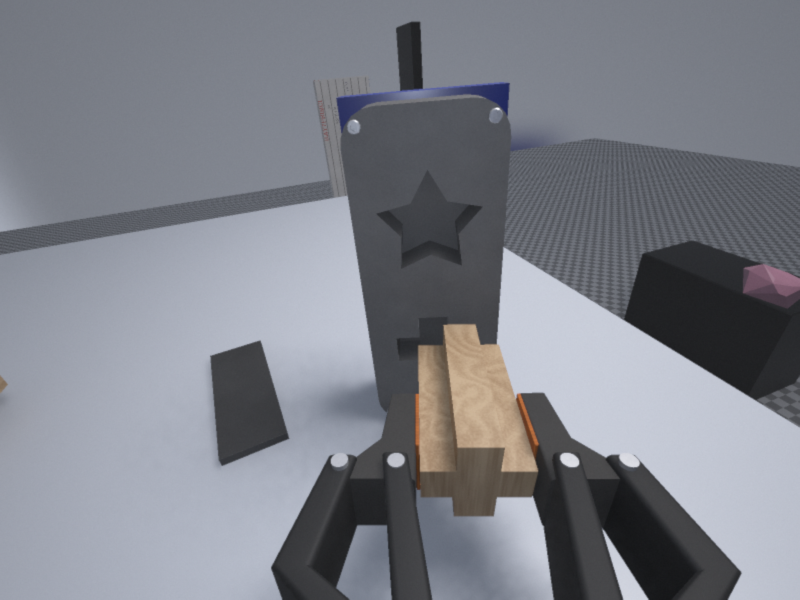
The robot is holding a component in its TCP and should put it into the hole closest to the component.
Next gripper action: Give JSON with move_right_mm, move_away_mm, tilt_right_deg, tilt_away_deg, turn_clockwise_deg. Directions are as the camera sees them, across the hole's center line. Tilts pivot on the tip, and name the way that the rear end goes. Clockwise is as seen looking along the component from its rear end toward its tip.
{"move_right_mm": -9.5, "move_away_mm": 3.4, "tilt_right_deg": 0, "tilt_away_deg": 0, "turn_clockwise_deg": -2}
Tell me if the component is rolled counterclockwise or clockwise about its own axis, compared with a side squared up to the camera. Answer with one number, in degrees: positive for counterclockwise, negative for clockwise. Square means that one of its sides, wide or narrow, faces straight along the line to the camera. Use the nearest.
-9
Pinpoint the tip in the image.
(457, 357)
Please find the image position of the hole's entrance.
(434, 348)
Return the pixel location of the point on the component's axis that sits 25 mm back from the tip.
(464, 401)
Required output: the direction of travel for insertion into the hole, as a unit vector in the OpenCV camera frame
[0.03, -0.53, 0.85]
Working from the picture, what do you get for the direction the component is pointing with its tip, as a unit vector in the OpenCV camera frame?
[0.03, -0.53, 0.85]
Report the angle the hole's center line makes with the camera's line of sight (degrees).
38
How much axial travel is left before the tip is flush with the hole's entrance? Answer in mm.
11.8 mm
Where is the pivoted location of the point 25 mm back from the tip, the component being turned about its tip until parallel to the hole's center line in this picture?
(464, 401)
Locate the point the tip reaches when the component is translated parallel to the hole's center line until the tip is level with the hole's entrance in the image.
(455, 340)
